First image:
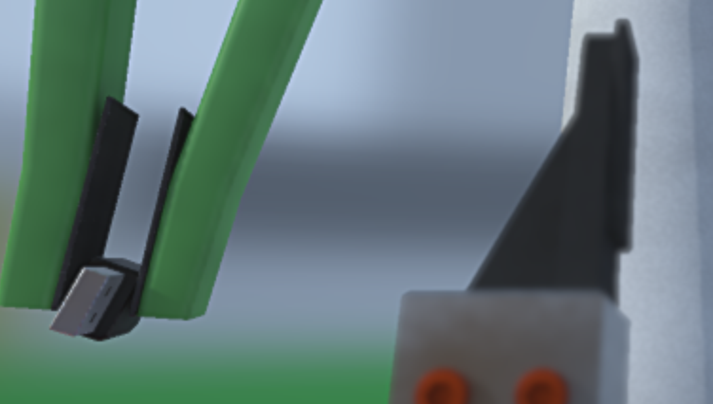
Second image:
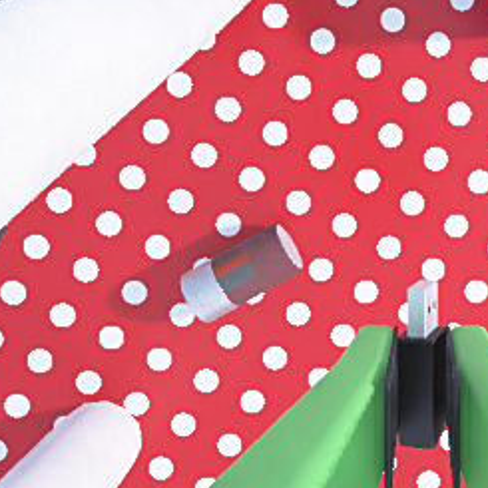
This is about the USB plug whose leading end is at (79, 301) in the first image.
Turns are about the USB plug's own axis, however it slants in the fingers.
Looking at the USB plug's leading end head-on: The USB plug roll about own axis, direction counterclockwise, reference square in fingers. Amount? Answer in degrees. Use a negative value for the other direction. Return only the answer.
-15

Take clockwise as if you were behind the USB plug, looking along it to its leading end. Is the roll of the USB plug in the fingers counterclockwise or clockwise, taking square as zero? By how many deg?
counterclockwise, 15°

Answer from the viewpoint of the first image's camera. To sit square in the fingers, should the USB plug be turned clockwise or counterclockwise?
counterclockwise

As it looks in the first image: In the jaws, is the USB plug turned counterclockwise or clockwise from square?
clockwise
